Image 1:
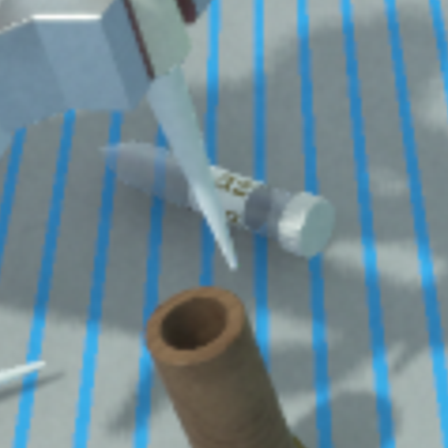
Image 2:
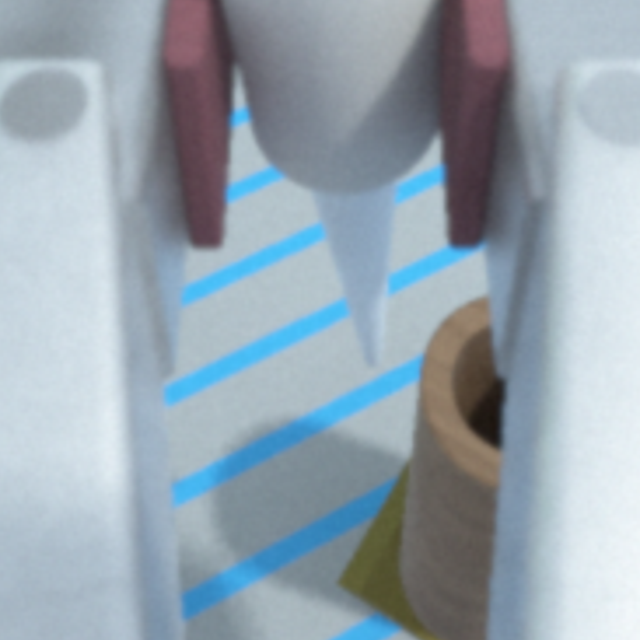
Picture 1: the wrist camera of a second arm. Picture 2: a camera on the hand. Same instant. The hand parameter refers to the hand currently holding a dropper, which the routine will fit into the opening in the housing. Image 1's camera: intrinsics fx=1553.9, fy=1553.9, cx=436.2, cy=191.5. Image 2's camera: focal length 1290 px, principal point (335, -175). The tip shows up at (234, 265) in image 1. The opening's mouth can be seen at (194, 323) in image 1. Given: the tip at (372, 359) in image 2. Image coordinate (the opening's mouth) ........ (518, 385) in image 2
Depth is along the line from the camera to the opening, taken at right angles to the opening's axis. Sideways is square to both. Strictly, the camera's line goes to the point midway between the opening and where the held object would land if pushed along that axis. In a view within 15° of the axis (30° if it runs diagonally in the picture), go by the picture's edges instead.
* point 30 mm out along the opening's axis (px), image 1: (149, 213)
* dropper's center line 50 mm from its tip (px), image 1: (155, 61)
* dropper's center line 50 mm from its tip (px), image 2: (346, 113)
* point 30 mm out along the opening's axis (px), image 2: (553, 239)
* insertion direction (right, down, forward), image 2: [0.00, 0.72, 0.69]
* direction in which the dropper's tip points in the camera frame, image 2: [0.06, 0.67, 0.74]
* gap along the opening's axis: 1 mm
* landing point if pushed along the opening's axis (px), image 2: (372, 364)
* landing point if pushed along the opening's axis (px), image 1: (236, 270)
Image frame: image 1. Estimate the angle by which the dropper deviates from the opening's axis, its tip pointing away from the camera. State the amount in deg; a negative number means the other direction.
-5
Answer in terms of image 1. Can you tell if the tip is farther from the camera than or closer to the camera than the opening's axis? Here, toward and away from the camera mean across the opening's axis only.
farther
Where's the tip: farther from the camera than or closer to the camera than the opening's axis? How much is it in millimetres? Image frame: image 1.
farther, 10 mm
